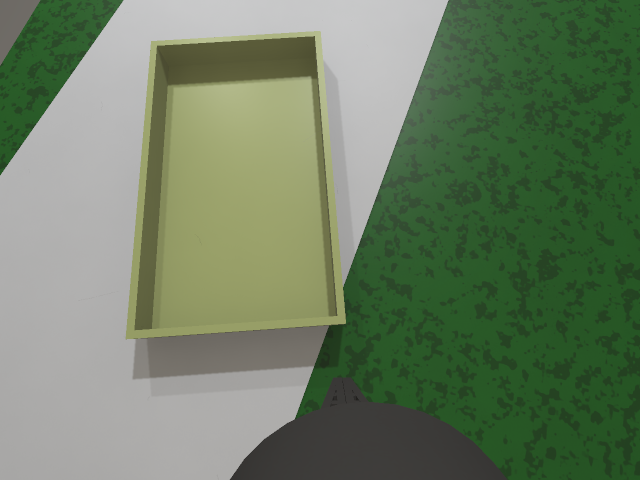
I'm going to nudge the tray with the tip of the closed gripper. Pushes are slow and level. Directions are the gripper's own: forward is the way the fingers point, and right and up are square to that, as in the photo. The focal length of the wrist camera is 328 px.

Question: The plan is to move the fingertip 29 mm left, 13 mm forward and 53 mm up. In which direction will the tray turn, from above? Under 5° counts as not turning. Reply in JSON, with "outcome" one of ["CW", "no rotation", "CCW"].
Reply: {"outcome": "no rotation"}

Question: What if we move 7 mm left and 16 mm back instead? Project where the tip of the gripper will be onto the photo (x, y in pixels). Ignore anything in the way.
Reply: [328, 398]

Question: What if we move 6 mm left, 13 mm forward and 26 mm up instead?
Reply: [329, 326]

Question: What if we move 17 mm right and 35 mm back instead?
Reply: [391, 421]
